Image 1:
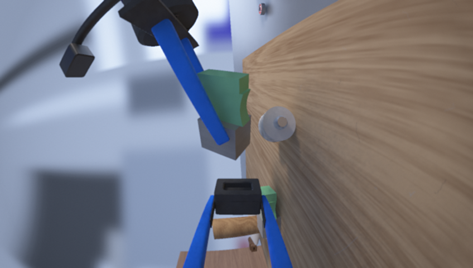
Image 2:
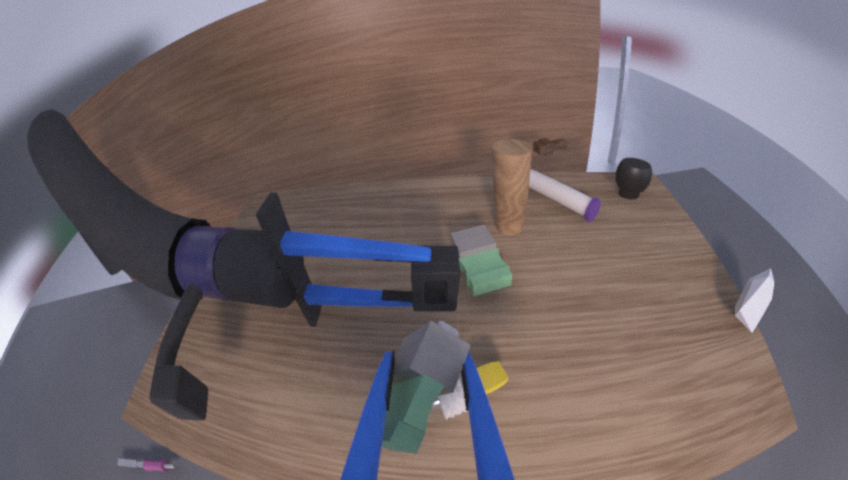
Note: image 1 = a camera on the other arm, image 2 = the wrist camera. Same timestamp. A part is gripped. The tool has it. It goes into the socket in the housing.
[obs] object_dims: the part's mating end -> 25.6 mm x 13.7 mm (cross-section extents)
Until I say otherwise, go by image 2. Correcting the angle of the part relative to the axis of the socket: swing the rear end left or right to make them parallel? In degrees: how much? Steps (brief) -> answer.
Tip at (439, 332)
50 mm back along its center line: (403, 414)
If it were straight, that would be at (441, 421)
The difference has a component of 37.9 px left
At about 2.11 px/mm, that's 37.9 / 2.11 = 18.0 mm
Its rear end leans asin(18.0 / 50) = 21° that way, so its tip points right
Final answer: Right, 21 deg
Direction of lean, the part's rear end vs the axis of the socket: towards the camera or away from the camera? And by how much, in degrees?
Towards, 1 deg
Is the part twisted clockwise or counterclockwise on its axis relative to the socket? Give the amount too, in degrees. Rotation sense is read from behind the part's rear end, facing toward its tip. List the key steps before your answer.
Across its tip, its midline runs from (429, 326) to (448, 338)
Matched to the socket, that would run from (428, 329) to (450, 336)
So it's rolled about 30° clockwise
Final answer: Clockwise, 30 deg
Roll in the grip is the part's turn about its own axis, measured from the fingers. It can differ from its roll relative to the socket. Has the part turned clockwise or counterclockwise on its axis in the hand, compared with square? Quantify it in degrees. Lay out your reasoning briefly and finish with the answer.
Across its tip, its midline runs from (429, 326) to (448, 338)
Square in the fingers, that would run from (428, 329) to (450, 336)
So it's rolled about 30° clockwise
Final answer: Clockwise, 30 deg
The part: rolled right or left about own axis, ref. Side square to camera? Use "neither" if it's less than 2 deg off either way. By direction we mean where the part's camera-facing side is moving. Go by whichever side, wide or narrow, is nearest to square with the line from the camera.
Right
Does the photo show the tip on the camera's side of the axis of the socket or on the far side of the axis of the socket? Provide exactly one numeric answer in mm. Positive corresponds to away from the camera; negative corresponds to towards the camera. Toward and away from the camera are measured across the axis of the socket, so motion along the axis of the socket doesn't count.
-9.8
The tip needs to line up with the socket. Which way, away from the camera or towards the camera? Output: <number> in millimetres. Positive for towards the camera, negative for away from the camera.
-9.8
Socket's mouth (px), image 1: (237, 185)
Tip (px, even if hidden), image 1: (226, 150)
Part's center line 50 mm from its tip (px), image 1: (223, 96)
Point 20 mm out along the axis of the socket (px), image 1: (237, 166)
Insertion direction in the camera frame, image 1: [0.00, 0.97, 0.22]
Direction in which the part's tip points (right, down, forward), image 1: [0.01, 0.83, 0.56]
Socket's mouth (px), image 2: (435, 294)
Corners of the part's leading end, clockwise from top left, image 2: (419, 332), (440, 319), (460, 332), (437, 344)
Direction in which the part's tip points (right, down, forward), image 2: [0.36, -0.63, 0.69]
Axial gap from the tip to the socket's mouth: 33.8 mm
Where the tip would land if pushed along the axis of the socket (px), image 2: (437, 284)
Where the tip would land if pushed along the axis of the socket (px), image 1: (227, 184)
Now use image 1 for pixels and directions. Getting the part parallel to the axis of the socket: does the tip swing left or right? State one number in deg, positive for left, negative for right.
1
